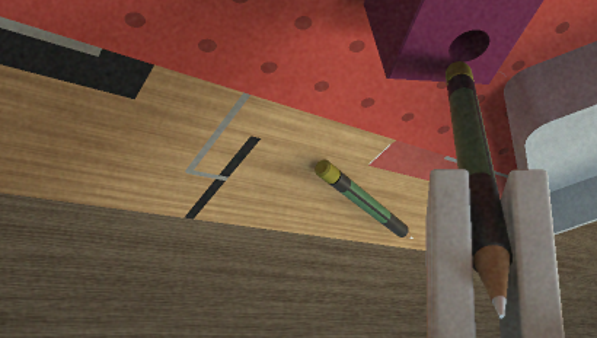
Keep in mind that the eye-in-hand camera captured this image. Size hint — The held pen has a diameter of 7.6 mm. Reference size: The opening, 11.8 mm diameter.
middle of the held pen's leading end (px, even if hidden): [458, 73]
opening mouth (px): [469, 46]
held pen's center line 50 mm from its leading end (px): [474, 162]
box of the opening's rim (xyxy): [448, 29, 489, 61]
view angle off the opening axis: 51 degrees
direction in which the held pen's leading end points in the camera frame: [-0.01, -0.63, 0.77]
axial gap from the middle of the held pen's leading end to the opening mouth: 2 mm
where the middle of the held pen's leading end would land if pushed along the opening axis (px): [456, 68]
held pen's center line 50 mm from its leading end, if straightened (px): [514, 224]
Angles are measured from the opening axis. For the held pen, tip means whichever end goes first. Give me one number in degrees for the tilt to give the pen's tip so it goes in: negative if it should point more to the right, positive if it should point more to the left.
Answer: +4°
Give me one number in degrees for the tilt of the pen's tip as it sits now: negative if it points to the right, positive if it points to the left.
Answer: -4°
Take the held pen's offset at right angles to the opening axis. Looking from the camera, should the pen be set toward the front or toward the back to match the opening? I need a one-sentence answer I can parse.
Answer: It should be set toward the front.
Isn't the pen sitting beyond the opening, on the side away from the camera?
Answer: Yes
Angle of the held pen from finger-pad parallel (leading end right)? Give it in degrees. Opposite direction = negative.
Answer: 0
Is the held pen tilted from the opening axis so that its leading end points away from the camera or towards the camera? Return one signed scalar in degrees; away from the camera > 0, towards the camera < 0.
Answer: 30
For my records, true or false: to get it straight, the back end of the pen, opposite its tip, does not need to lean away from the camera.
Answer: False
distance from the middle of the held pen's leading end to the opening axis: 9 mm
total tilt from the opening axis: 30 degrees
